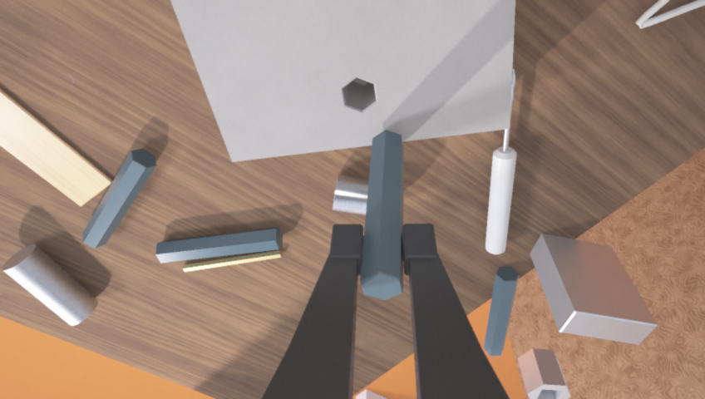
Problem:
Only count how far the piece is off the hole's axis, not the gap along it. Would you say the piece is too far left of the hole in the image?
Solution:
No

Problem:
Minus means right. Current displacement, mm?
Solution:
-11.7 mm

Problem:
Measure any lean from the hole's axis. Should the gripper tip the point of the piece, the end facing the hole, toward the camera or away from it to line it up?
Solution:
Away from it

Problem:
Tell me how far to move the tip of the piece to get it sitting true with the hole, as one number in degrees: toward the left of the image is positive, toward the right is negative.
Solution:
2°

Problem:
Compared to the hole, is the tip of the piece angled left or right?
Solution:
Right.

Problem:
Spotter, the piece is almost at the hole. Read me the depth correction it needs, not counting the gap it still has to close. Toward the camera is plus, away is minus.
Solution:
+19.3 mm
